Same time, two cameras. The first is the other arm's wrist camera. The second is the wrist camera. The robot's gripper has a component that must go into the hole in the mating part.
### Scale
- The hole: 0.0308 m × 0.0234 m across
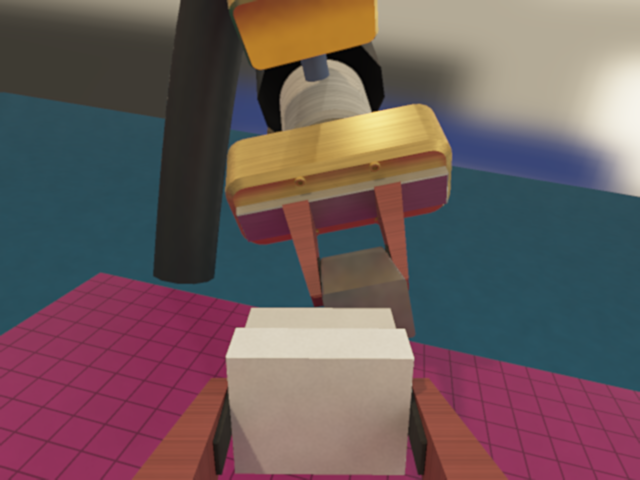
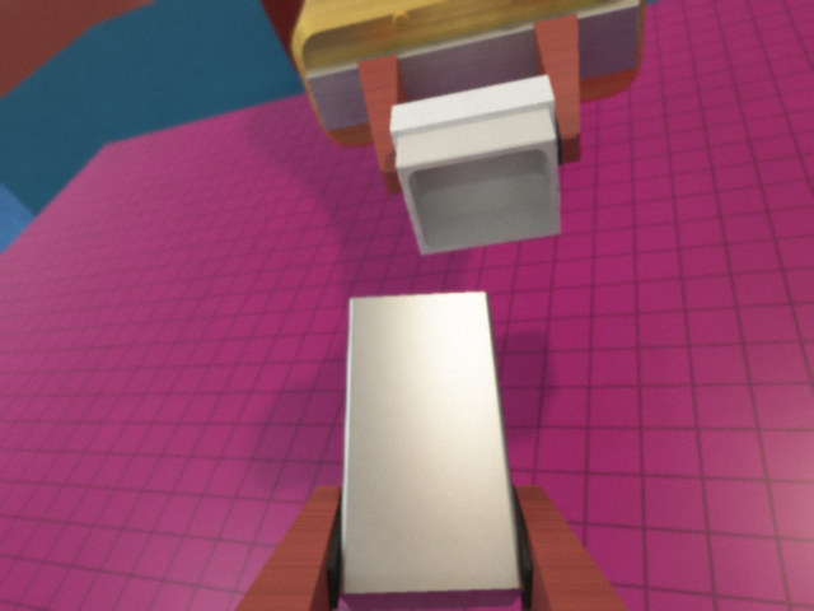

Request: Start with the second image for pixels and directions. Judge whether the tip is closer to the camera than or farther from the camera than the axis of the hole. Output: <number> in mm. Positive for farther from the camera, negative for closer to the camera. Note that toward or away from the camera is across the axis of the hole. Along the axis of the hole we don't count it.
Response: 7.4

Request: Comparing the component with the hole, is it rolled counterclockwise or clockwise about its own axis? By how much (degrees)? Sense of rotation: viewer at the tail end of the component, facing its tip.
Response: clockwise, 11.2°

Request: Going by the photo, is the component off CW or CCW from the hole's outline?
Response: It's off 11.2° CW.

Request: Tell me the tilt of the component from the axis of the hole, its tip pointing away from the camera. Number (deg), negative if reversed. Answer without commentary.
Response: -8.7

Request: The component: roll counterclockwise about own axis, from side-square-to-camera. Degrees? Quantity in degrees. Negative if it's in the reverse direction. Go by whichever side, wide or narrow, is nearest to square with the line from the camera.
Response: -0.3

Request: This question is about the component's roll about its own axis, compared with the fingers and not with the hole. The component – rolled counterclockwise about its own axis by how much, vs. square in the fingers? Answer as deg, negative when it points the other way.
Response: 0.0

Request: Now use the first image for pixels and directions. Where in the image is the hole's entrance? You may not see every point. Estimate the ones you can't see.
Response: (320, 354)

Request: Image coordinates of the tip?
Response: (369, 315)

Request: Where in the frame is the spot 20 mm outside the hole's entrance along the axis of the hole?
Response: (321, 315)

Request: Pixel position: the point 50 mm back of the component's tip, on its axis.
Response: (356, 275)

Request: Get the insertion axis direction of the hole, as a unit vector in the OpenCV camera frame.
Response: [-0.01, 0.34, -0.94]

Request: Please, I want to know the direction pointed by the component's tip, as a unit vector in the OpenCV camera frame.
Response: [0.01, 0.19, -0.98]

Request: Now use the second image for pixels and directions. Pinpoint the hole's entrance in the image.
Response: (482, 202)

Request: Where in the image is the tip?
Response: (419, 322)

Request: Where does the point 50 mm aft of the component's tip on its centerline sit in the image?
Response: (430, 588)

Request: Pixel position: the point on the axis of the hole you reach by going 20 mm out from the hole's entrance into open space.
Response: (487, 262)

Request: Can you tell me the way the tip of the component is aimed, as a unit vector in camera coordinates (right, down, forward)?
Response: [-0.02, -0.83, 0.56]

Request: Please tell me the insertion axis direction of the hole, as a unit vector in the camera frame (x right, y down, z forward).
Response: [0.03, -0.74, 0.67]

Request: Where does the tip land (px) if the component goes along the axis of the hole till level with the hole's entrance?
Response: (421, 229)

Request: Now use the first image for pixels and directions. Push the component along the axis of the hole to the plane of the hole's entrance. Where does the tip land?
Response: (379, 371)

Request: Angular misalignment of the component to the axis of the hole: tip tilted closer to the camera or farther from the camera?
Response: closer

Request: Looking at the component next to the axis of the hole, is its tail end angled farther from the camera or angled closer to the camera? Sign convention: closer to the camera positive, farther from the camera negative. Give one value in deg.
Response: -8.8
